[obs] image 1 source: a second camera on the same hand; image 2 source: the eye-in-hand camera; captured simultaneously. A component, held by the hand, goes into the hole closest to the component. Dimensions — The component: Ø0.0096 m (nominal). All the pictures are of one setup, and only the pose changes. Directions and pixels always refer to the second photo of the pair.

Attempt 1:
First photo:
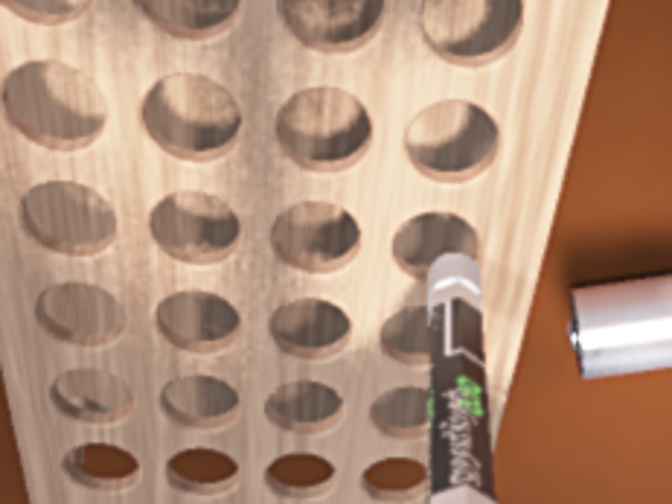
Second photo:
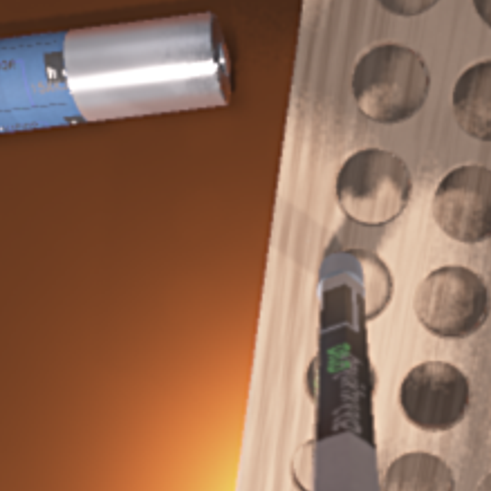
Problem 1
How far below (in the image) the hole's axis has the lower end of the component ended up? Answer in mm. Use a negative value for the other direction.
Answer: -3
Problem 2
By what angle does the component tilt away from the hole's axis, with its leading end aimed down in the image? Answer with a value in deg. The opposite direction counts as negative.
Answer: -15
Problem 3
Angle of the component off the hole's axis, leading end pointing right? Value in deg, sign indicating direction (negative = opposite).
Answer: -3

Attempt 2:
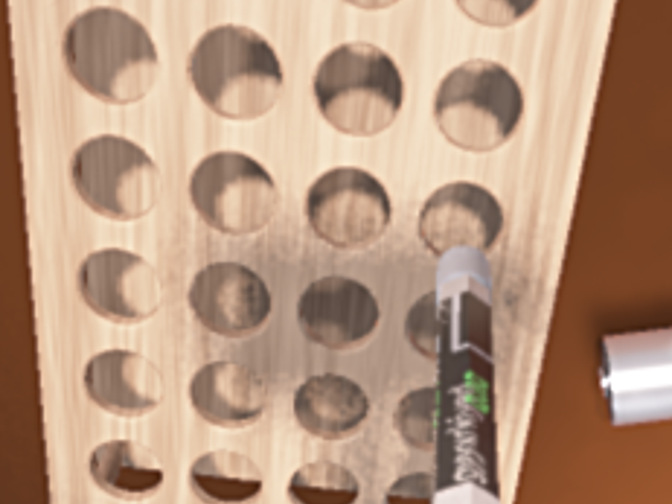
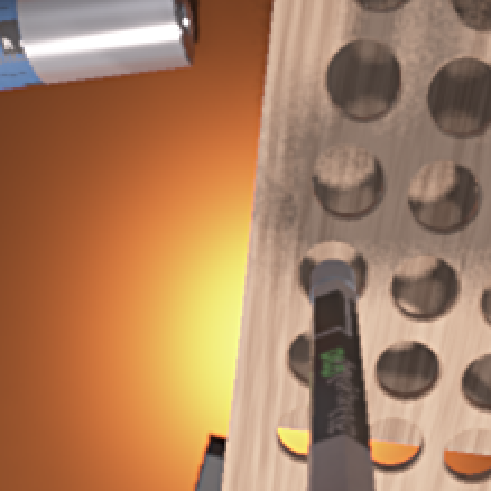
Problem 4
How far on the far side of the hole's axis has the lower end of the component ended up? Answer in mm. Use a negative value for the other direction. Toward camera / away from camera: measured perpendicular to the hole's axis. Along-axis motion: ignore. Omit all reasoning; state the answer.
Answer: -4
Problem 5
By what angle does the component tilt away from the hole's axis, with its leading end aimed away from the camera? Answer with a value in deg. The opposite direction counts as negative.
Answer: +1
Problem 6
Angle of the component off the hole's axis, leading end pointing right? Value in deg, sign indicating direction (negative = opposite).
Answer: -1

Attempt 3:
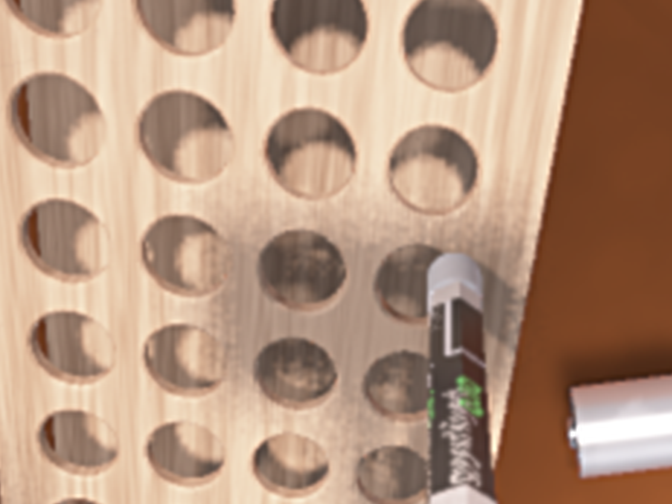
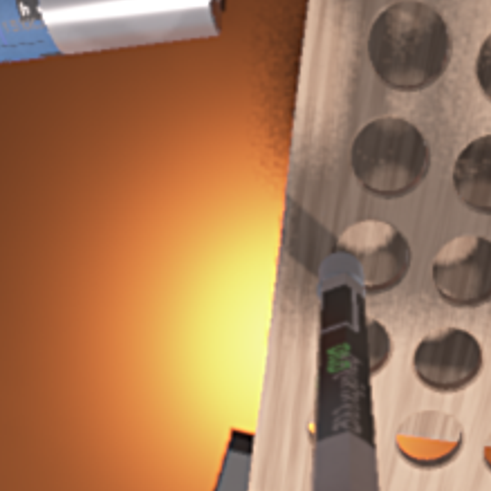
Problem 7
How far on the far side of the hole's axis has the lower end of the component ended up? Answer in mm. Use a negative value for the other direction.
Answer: +2
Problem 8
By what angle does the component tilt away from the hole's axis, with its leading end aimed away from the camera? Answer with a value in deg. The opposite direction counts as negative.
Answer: 0
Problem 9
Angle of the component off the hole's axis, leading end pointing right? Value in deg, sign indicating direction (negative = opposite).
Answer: 0
